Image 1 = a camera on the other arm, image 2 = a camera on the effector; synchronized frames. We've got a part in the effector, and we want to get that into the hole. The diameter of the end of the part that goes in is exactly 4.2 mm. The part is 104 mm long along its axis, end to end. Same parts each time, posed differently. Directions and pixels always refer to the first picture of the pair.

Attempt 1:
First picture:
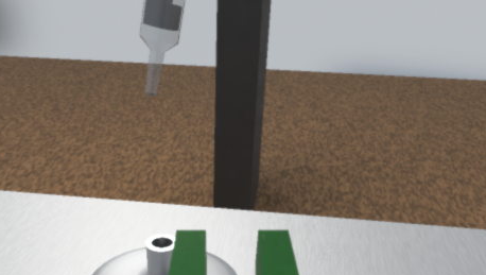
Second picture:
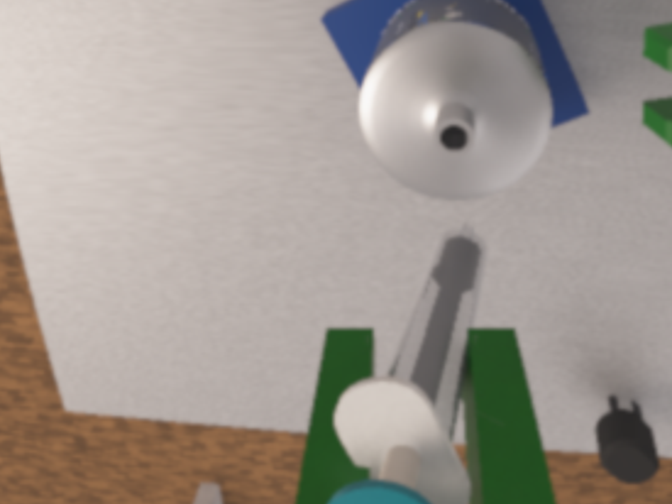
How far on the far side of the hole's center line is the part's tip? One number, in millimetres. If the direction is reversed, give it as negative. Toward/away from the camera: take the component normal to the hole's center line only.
-4

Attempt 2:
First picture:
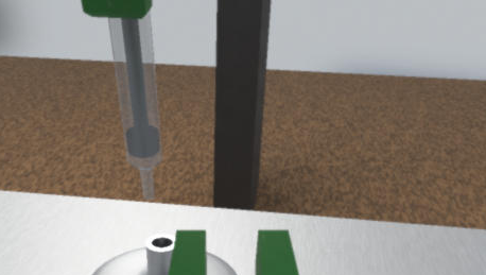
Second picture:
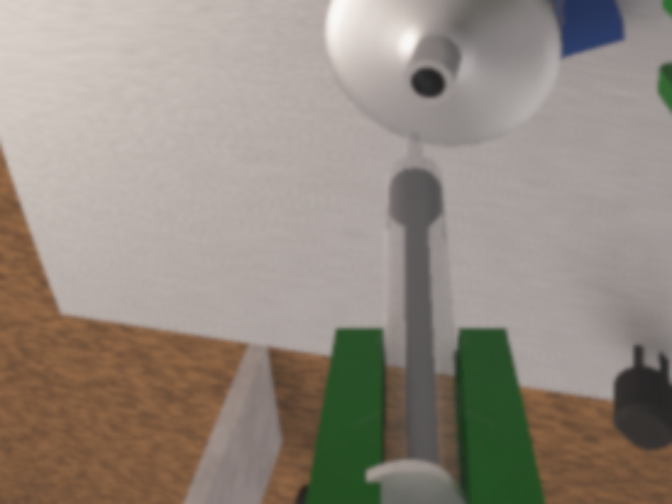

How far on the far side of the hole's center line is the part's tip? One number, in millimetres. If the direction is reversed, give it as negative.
1

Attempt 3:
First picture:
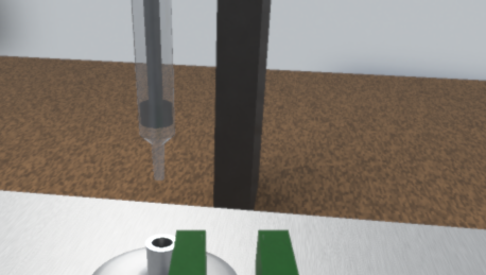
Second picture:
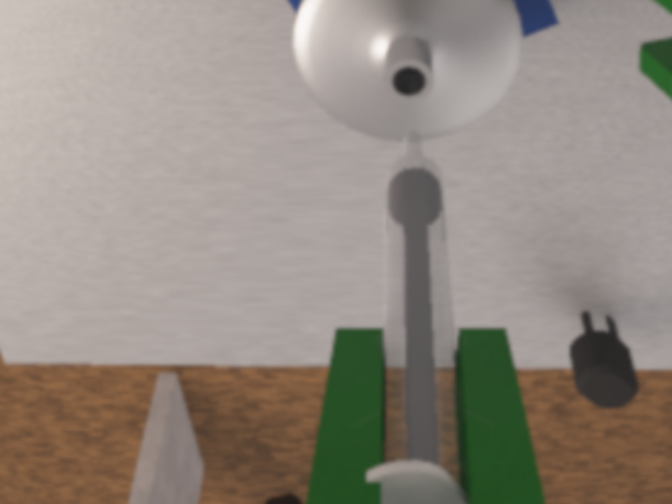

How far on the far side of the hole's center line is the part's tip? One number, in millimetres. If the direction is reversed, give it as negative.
-1
